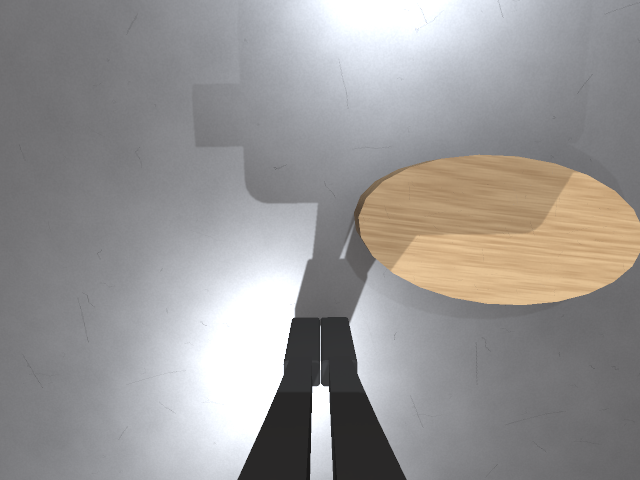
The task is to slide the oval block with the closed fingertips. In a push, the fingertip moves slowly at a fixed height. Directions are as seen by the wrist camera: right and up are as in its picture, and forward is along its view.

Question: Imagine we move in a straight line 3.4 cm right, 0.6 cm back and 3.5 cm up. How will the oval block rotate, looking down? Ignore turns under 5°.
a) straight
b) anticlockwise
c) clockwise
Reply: c

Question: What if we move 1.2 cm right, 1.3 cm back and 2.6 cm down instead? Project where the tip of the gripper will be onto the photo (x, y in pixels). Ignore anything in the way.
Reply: (351, 406)
